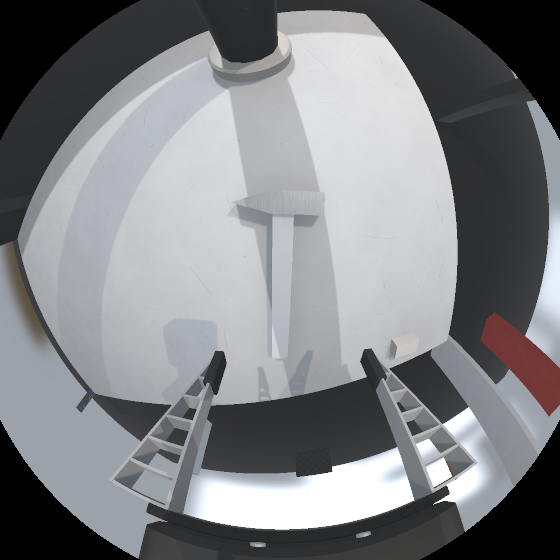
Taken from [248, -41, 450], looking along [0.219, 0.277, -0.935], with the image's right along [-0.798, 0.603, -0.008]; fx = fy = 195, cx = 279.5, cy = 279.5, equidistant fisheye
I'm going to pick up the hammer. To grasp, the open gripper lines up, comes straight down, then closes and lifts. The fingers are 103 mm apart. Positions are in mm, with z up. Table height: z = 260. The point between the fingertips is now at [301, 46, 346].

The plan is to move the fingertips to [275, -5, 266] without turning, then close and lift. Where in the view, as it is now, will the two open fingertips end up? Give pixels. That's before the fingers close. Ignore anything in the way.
[229, 256] and [333, 256]

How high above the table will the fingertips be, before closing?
6 mm

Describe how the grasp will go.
It's held firmly, and lifts cleanly.

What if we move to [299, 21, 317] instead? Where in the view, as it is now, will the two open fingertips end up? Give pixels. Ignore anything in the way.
[214, 313] and [339, 313]

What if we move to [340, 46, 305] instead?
[209, 344] and [312, 347]
